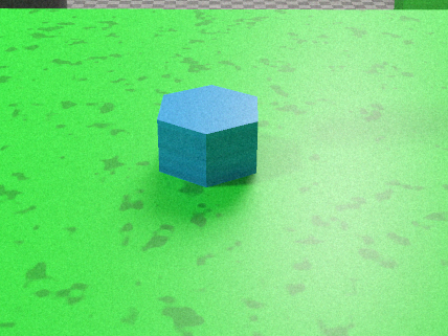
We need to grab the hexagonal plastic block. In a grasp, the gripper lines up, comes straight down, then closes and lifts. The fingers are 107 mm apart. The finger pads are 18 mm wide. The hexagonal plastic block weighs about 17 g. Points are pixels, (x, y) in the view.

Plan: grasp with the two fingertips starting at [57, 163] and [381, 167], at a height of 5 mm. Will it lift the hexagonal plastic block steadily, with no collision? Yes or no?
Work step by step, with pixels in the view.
Way in: clear.
The fingers overlap it by 15 mm from their tips.
Width at the pads: 32 mm
Once gripped, the pads press on it head-on.
Weight: about 17 g
Center of mass: [209, 133], 11 mm horizontally from the middle of where it's gripped
The pads can hold that.
Answer: Yes
